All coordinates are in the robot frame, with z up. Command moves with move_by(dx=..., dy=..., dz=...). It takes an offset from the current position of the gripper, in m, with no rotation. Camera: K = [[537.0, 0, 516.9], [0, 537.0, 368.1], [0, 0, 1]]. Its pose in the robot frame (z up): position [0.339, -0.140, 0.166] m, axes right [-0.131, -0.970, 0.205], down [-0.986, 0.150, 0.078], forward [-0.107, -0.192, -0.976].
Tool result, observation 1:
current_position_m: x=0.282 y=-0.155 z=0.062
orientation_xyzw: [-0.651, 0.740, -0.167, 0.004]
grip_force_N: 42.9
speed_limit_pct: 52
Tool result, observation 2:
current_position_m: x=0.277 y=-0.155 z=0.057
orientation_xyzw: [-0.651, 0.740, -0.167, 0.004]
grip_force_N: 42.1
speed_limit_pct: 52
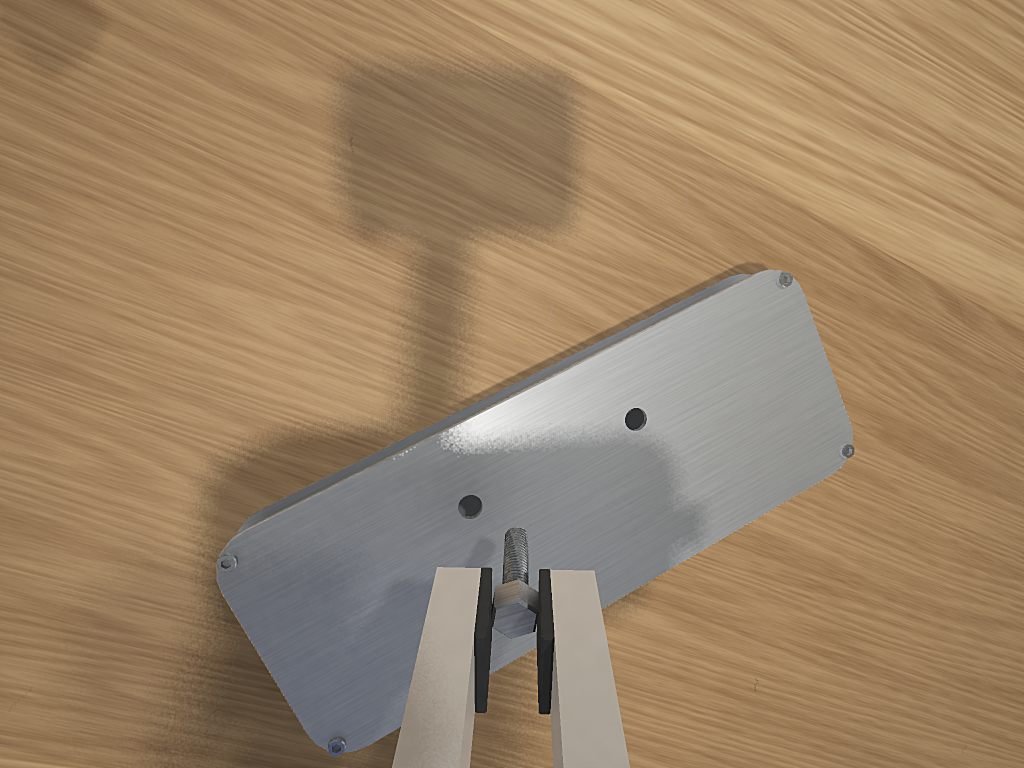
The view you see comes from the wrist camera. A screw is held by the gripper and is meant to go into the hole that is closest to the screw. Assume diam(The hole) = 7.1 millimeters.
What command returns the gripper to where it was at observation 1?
move_by(dx=0.005, dy=0.000, dz=0.005)

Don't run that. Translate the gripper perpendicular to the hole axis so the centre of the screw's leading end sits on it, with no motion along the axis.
move_by(dx=0.002, dy=0.009, dz=0.000)
